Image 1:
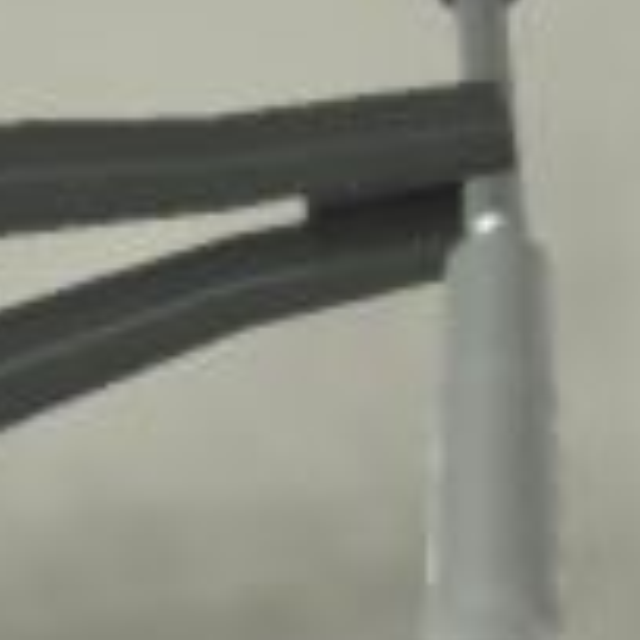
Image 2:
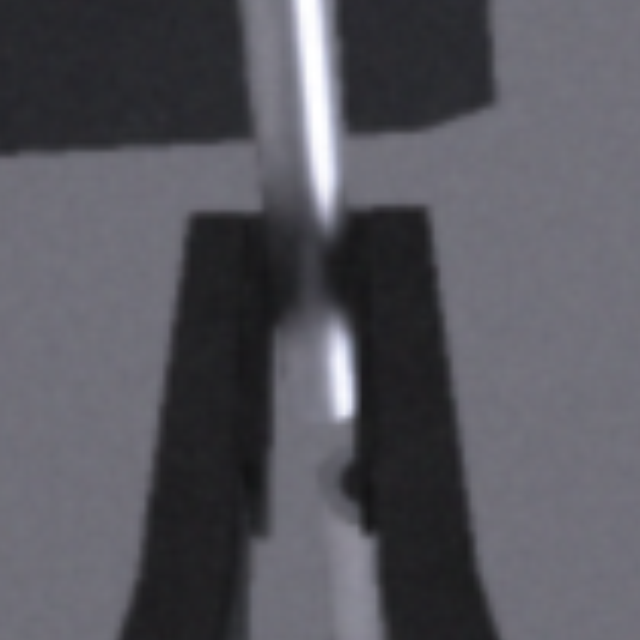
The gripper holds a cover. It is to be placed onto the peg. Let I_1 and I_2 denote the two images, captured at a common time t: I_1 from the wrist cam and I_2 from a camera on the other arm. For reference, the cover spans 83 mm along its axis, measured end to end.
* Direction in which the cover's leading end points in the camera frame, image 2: [-0.03, -0.80, -0.59]
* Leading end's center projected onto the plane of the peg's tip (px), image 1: [495, 214]
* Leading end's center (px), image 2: [378, 479]
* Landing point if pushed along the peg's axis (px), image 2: [372, 395]
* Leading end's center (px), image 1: [499, 272]
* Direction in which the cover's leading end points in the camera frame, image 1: [-0.02, -0.74, 0.67]
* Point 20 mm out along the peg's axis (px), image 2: [340, 563]
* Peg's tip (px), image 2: [323, 398]
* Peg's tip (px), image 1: [497, 244]
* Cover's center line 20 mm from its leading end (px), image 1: [496, 409]
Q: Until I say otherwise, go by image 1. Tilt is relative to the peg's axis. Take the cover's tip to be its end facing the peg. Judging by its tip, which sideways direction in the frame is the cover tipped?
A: Right
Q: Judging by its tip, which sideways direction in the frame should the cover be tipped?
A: Left
